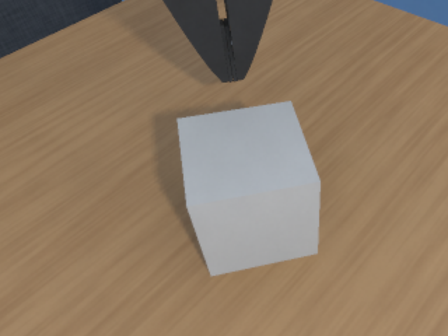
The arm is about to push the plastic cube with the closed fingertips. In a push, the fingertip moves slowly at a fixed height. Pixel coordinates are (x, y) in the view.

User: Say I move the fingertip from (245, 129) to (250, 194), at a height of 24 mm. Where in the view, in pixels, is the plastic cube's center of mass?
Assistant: (250, 189)

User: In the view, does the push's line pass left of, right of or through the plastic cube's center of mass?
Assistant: Through it

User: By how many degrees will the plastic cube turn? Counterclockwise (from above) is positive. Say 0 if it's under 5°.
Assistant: 0
